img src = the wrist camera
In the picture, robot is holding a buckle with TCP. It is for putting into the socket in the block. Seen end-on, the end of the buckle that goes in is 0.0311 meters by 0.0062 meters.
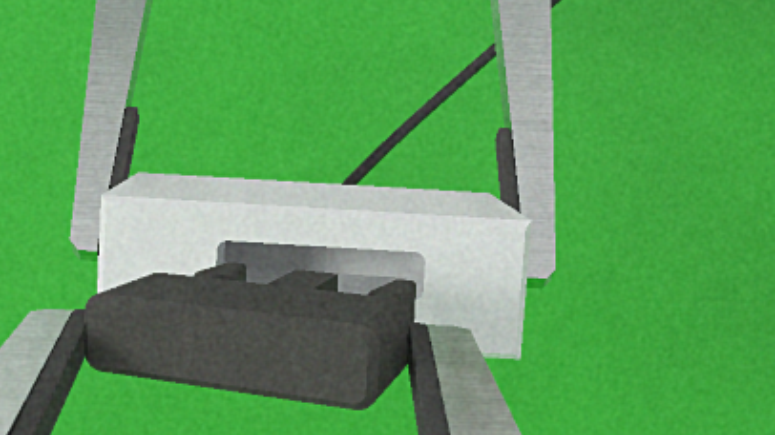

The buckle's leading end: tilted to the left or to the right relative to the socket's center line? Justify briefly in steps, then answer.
Leading end at (317, 292)
30 mm back along its center line: (234, 342)
If it were straight, that would be at (320, 351)
The difference has a component of 86.5 px to the left
At about 8.94 px/mm, that's 86.5 / 8.94 = 9.7 mm
Its back end leans asin(9.7 / 30) = 19° that way, so its leading end points to the right
=> Right
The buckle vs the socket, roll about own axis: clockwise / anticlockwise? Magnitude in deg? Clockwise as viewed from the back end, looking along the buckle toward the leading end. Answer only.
1 degree anticlockwise
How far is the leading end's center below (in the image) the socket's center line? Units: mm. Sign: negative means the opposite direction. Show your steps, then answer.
Leading end at (317, 292), socket at (319, 270)
Gap along the axis ≈ 16.0 mm
Pushed straight in, it lands at (316, 270)
Its miss has a component of 0.2 px toward the top of the picture
Scale that way ≈ 6.3 px/mm
Offset = 0.2 / 6.3 = 0.0 mm
=> 0.0
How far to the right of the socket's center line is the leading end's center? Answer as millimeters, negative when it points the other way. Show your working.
Leading end at (317, 292), socket at (319, 270)
Gap along the axis ≈ 16.0 mm
Pushed straight in, it lands at (316, 270)
Its miss has a component of 3.8 px to the left
Scale that way ≈ 6.4 px/mm
Offset = 3.8 / 6.4 = 0.6 mm
=> -0.6
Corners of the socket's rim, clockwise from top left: (217, 239), (426, 252), (422, 301), (214, 288)
